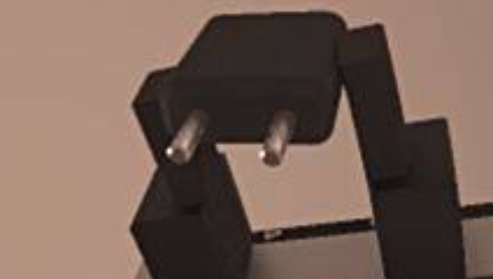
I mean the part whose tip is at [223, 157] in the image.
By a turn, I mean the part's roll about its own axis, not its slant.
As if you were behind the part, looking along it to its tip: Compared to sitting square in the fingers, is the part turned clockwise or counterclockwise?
counterclockwise
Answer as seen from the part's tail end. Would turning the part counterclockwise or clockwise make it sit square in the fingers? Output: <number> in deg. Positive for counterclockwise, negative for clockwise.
-9.6
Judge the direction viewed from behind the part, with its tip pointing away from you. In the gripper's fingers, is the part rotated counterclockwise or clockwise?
counterclockwise
